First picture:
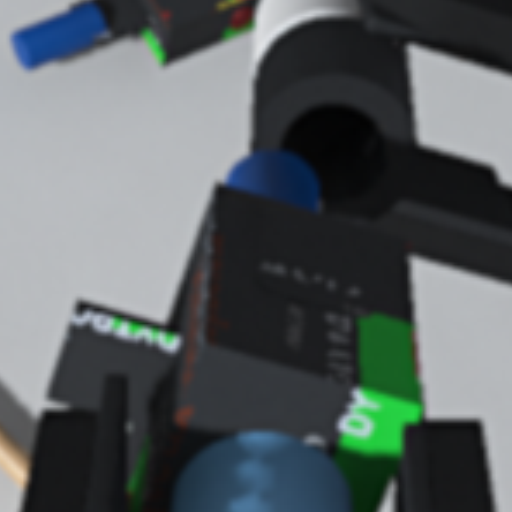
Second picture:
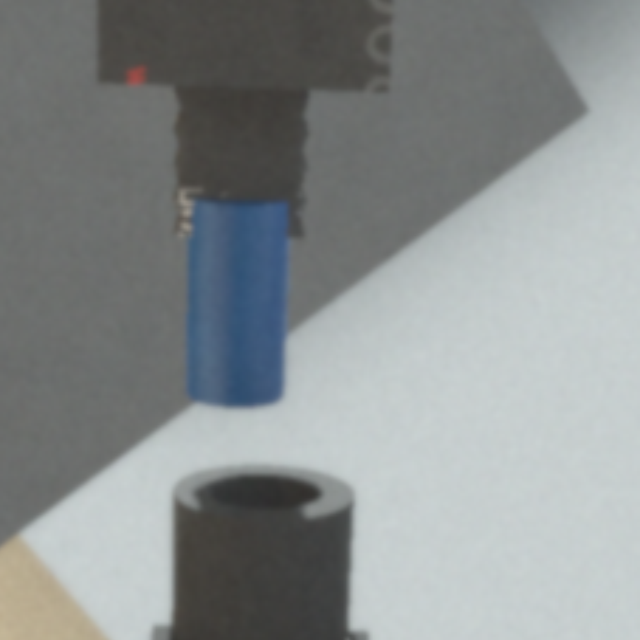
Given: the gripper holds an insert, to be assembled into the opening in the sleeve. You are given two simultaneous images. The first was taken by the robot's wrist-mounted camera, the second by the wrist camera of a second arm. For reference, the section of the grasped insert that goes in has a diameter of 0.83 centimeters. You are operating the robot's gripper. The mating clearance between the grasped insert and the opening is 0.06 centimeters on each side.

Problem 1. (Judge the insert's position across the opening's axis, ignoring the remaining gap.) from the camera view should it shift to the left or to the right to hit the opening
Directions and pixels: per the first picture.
to the right
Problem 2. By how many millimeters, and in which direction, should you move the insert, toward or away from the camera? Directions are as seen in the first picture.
0.7 mm toward the camera
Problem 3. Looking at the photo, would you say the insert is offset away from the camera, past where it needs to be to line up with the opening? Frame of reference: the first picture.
Yes
